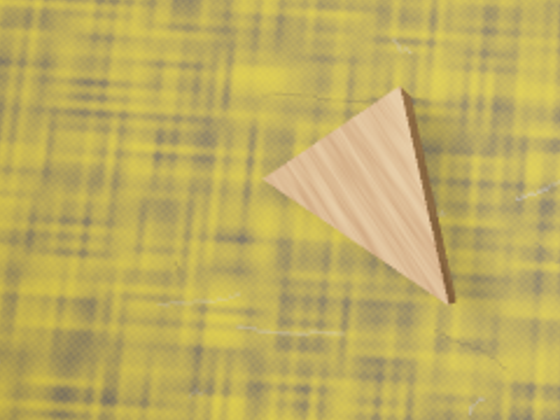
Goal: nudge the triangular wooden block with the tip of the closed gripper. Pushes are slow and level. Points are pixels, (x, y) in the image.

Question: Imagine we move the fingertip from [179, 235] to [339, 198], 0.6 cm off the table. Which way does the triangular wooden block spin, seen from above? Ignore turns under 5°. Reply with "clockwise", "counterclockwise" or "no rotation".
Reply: clockwise
